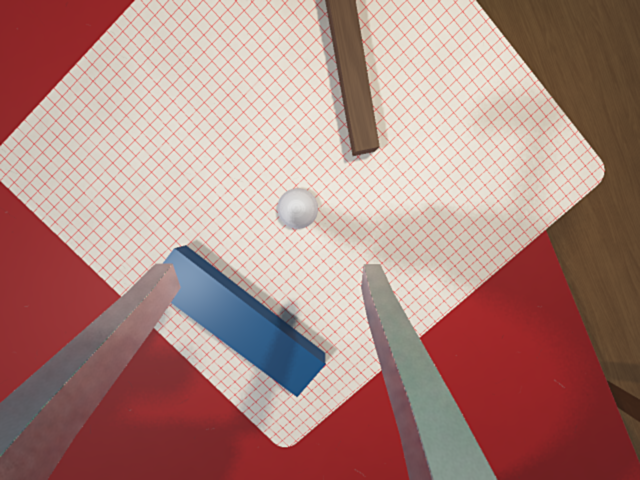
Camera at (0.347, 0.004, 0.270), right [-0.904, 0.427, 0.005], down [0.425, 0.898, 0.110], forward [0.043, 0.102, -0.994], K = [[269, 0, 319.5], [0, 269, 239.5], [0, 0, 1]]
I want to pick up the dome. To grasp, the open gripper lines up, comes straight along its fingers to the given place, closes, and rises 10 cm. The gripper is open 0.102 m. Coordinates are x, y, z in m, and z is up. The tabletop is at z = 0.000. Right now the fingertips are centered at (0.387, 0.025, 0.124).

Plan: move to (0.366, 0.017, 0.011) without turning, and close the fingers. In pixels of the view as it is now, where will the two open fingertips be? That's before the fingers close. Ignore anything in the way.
(253, 230) and (358, 231)

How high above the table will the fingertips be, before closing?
0.011 m

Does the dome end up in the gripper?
No.

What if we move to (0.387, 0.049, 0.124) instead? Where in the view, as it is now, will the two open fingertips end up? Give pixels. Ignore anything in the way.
(197, 313) and (379, 314)

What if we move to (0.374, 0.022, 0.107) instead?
(207, 255) and (374, 256)

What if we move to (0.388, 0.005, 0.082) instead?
(192, 237) and (338, 237)

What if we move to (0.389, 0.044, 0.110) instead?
(201, 299) and (368, 299)

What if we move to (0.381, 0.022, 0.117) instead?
(189, 263) and (366, 264)

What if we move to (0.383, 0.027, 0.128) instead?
(181, 278) and (371, 279)

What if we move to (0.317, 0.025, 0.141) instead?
(286, 223) and (499, 224)

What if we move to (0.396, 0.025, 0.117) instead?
(169, 279) and (345, 279)
